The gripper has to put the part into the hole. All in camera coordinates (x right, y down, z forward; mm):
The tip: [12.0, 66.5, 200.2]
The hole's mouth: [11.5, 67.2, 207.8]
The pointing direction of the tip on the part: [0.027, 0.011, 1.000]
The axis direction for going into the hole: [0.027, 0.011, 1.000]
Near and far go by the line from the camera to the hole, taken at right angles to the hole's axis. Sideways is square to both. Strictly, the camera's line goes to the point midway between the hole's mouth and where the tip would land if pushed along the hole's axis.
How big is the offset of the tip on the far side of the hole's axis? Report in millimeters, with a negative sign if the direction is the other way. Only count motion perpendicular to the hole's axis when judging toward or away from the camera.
-0.6
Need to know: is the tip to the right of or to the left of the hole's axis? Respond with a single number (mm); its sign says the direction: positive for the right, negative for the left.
0.8
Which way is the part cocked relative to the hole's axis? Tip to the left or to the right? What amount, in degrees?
0°
